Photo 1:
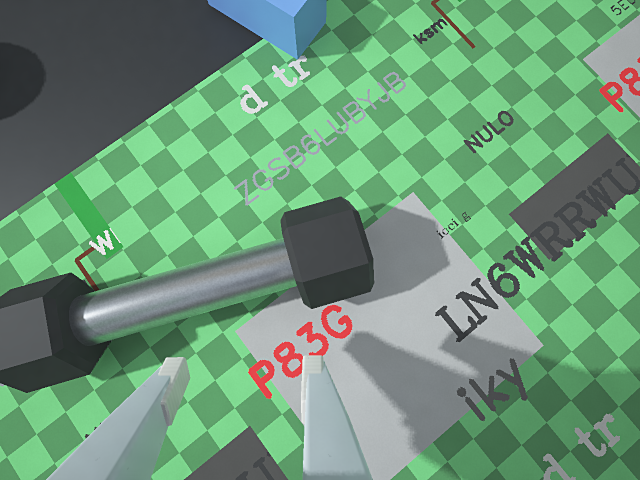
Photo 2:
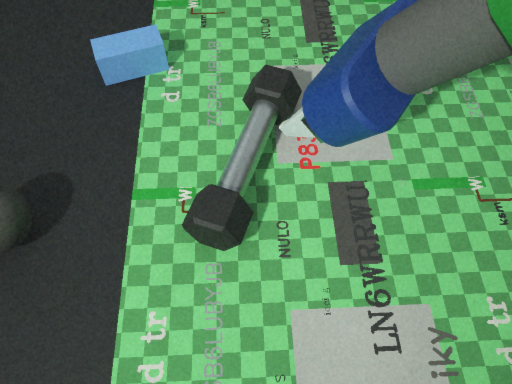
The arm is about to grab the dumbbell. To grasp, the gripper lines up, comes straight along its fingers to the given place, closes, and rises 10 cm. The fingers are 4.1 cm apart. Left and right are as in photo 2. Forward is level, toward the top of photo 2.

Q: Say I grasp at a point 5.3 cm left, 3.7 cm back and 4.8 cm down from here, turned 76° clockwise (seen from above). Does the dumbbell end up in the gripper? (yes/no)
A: yes
